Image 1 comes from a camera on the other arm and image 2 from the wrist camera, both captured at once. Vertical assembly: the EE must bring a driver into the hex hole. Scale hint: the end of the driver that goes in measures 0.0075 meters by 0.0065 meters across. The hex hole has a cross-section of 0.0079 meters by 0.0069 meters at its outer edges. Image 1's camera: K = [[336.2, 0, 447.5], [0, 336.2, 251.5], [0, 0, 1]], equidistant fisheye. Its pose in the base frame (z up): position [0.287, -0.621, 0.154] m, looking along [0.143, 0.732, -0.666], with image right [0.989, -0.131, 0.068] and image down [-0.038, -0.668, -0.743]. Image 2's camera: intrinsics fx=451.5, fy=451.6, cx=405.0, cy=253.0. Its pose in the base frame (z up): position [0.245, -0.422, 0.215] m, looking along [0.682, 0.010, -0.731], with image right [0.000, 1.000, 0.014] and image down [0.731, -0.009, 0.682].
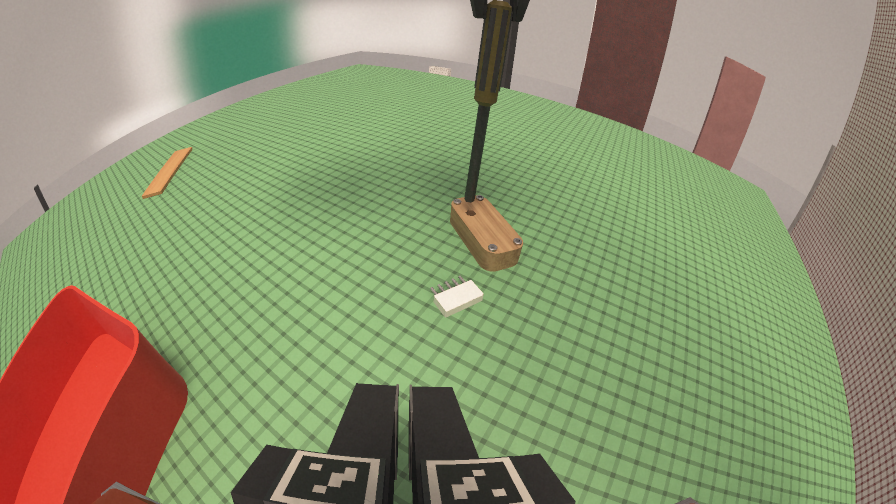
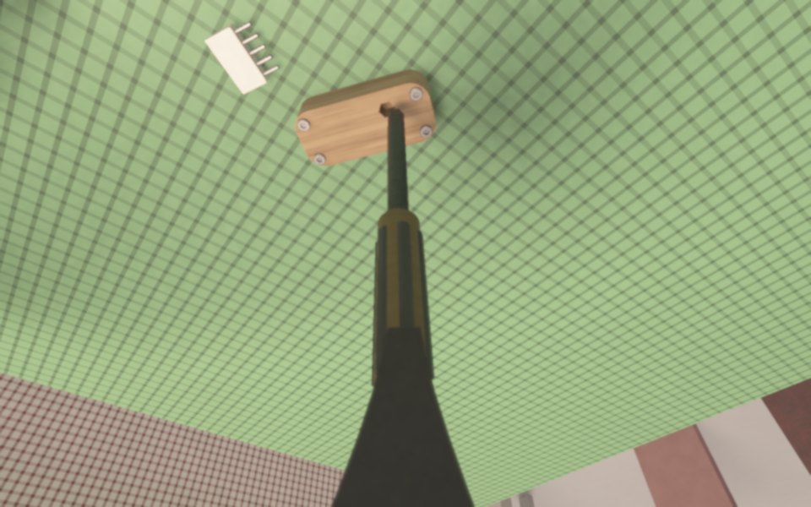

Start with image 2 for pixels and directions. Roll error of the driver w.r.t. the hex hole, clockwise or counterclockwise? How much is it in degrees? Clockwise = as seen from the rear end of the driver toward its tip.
5° clockwise
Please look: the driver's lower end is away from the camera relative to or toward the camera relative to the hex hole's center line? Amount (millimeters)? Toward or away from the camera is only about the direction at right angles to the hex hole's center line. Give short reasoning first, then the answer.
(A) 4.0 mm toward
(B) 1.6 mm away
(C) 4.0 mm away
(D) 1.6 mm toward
Image 2: tip at (395, 115), hex hole at (387, 109)
Image 1: tip at (469, 200), hex hole at (470, 212)
Let g be the gap along the axis, d the offset away from image 2's camera, and s the offset to the right in image 2
s ≈ 4.0 mm
In image 2 it looks 2.0 mm out along the axis: 0.43 g + 0.9 d - 0.02 s = 2.0
In image 1 it looks 8.7 mm out along the axis: 0.82 g + 0.12 d + 0.55 s = 8.7
Solving: g = 8.2 mm, d = -1.6 mm
Answer: D
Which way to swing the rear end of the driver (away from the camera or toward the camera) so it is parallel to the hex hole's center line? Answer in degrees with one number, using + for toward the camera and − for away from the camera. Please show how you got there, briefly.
If it were straight, the driver would be seen about 26° from end-on
It's seen about 28° from end-on
Its rear end leans 28 - 26 = 2° away from the camera, so its tip points toward the camera
Answer: 2
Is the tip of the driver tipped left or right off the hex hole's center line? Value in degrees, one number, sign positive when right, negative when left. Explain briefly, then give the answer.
Tip at (395, 115)
50 mm back along its center line: (397, 181)
If it were straight, that would be at (395, 177)
The difference has a component of 2.2 px right
At about 2.71 px/mm, that's 2.2 / 2.71 = 0.8 mm
Its rear end leans asin(0.8 / 50) = 1° that way, so its tip points left
Answer: -1
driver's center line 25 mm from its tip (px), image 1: (474, 169)
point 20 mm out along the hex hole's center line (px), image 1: (473, 189)
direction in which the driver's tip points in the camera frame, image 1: [-0.10, 0.75, 0.65]
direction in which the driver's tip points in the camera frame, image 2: [-0.03, -0.71, 0.70]
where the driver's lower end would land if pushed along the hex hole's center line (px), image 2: (395, 107)
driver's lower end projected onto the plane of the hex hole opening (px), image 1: (468, 209)
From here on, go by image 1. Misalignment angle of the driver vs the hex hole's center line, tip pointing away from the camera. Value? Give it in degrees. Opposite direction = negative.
-1
